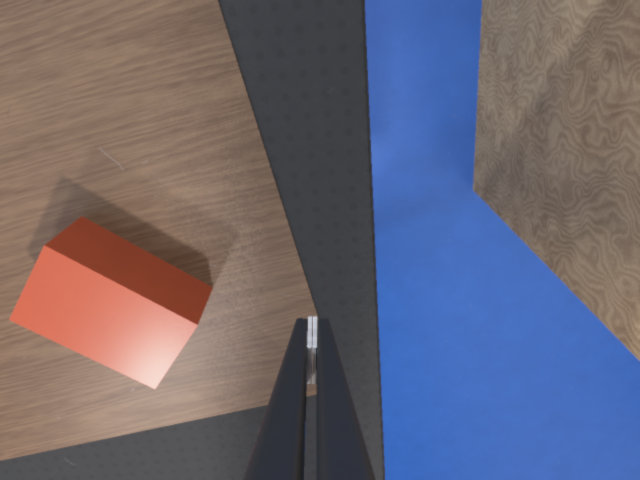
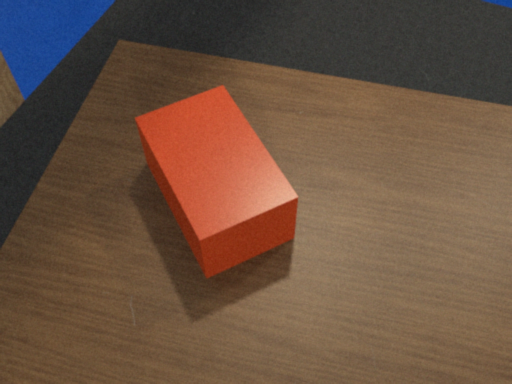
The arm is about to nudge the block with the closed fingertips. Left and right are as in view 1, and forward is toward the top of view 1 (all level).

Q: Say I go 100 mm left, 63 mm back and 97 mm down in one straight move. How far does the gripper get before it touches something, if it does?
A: About 142 mm
